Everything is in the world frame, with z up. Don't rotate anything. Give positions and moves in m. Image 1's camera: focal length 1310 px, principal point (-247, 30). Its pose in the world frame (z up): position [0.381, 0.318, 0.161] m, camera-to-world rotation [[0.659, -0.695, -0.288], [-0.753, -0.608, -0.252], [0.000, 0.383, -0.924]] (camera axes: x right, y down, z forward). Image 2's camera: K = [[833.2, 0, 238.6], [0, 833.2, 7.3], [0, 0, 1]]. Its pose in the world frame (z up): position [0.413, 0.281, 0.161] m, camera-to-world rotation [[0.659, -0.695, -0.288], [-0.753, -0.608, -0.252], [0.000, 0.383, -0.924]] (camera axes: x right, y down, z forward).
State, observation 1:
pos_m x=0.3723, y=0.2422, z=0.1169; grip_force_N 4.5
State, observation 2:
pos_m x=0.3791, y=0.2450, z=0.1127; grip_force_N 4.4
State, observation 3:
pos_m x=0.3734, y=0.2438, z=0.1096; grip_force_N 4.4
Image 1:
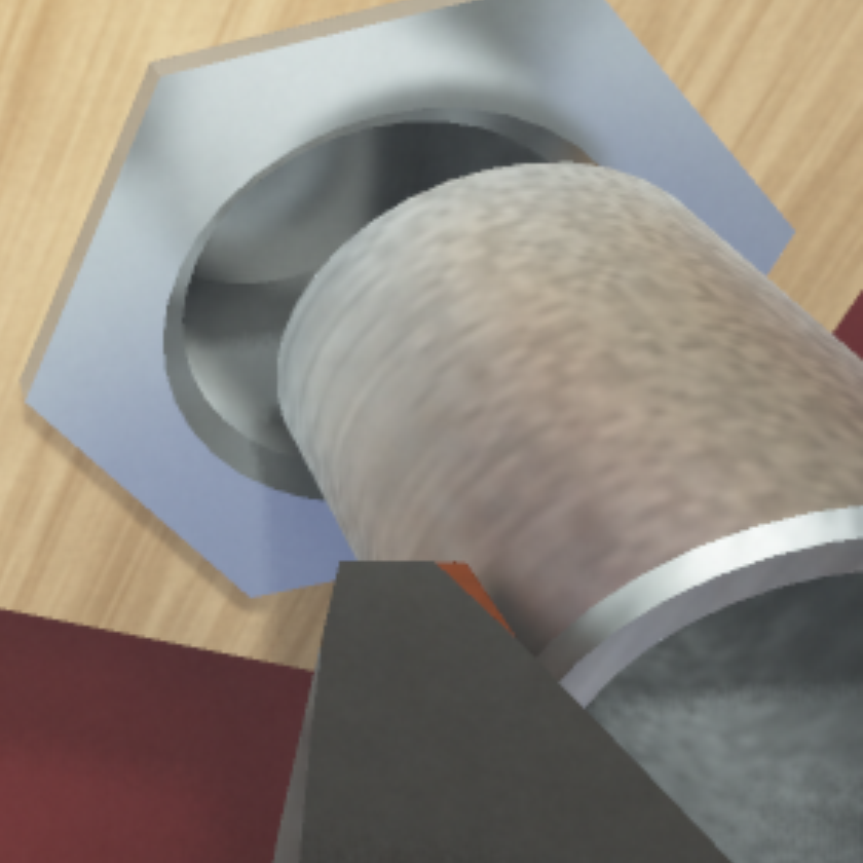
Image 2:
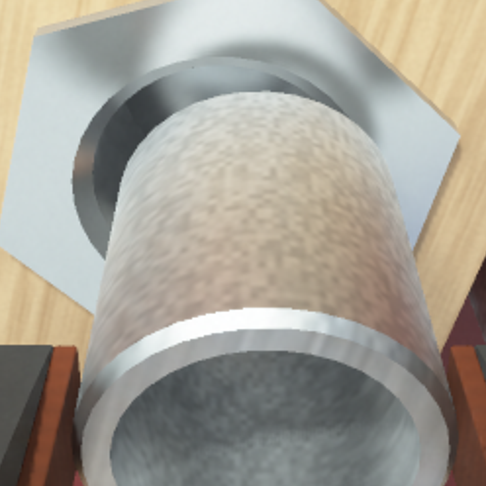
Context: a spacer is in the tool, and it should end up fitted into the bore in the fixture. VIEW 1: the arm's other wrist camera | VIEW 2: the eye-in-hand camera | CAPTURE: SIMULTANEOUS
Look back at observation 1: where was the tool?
x=0.3723, y=0.2422, z=0.1169
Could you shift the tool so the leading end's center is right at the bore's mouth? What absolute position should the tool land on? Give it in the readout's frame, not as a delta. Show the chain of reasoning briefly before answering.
Now at x=0.3734, y=0.2438, z=0.1096
Move by x=-0.0036, y=0.0020, z=-0.0053
x: 0.3734 - 0.0036 = 0.3698
y: 0.2438 + 0.0020 = 0.2458
z: 0.1096 - 0.0053 = 0.1043
Answer: x=0.3698, y=0.2458, z=0.1043
